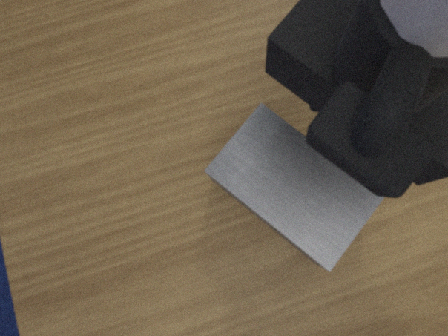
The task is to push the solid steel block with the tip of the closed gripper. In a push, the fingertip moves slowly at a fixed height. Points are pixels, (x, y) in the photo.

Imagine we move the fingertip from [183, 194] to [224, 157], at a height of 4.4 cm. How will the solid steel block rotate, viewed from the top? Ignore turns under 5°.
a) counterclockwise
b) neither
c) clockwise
c
